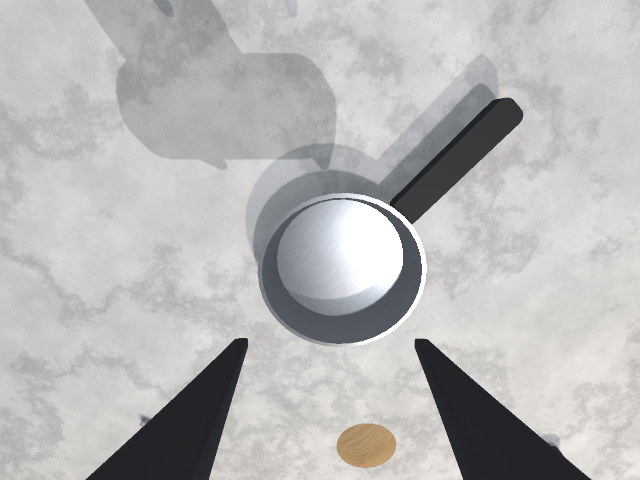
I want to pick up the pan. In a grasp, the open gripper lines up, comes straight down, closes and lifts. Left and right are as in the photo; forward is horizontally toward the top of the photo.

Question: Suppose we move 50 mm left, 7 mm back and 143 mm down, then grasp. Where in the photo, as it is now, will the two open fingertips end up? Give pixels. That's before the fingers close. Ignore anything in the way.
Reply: (224, 245) and (310, 245)

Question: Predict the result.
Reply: It swings in the fingers, since they grip too far from its center of mass.

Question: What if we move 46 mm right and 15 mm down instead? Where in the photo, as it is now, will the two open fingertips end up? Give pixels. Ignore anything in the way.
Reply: (351, 323) and (504, 324)

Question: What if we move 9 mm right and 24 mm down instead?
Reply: (276, 313) and (420, 313)

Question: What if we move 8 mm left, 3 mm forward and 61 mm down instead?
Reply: (255, 275) and (374, 275)

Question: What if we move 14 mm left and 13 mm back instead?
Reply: (218, 366) and (379, 366)

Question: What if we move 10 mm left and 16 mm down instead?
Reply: (234, 321) and (384, 321)

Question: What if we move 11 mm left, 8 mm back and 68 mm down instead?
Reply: (254, 287) and (368, 287)

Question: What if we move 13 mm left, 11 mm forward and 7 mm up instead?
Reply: (211, 330) and (390, 331)

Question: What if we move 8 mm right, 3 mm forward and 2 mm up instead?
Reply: (266, 339) and (435, 339)
